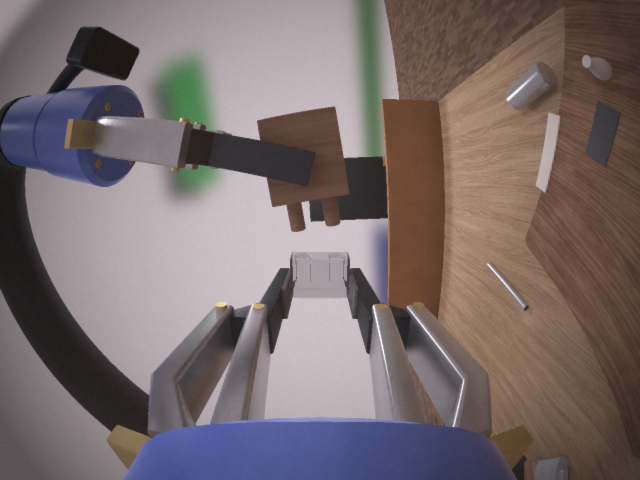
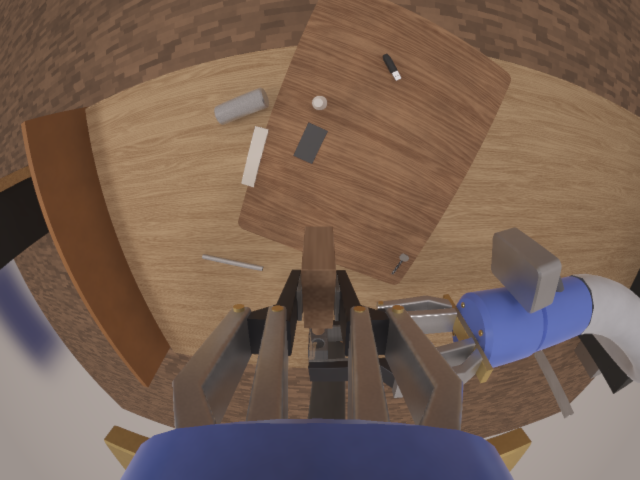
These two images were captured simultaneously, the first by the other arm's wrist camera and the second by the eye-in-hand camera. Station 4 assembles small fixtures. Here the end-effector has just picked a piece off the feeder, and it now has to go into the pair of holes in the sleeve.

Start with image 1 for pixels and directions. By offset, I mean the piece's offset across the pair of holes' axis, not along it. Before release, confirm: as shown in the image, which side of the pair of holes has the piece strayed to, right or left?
Left
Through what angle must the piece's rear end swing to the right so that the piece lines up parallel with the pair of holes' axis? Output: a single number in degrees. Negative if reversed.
9
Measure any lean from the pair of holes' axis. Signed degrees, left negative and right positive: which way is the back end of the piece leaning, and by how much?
-9°
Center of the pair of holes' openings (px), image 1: (320, 255)
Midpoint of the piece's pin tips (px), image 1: (315, 227)
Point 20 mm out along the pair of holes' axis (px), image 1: (320, 219)
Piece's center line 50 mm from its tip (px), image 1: (300, 133)
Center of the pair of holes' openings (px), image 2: (318, 333)
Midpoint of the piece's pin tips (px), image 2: (318, 319)
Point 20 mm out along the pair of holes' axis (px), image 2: (318, 312)
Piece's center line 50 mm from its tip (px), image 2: (318, 260)
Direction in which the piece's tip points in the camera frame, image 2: [-0.01, 0.83, 0.56]
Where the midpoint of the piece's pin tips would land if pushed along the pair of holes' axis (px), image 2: (318, 335)
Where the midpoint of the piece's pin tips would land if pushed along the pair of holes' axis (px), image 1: (315, 255)
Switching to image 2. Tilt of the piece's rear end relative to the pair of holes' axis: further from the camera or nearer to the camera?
Nearer
